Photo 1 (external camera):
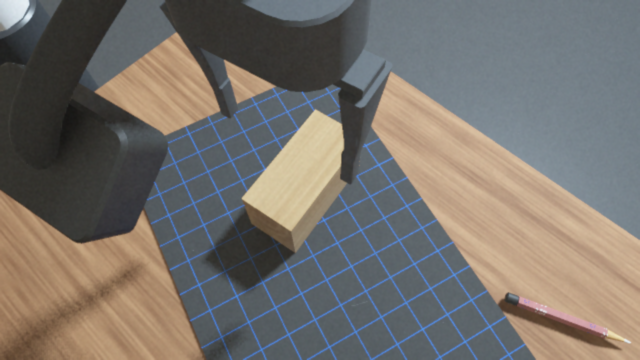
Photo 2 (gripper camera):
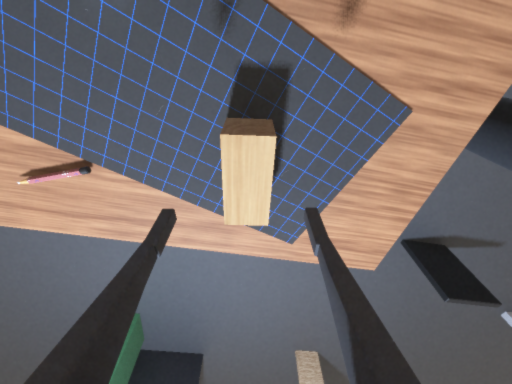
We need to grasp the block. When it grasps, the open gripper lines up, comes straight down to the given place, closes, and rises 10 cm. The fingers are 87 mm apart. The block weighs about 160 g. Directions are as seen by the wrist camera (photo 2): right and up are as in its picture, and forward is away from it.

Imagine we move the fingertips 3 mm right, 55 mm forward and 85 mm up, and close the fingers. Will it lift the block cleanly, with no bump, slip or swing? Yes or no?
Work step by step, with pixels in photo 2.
Open fingertips: (200, 116) and (294, 115)
Their height above the table: 28 mm
Way in: clear.
Between the pads: nothing. They close 5 mm to the side of it.
Answer: No
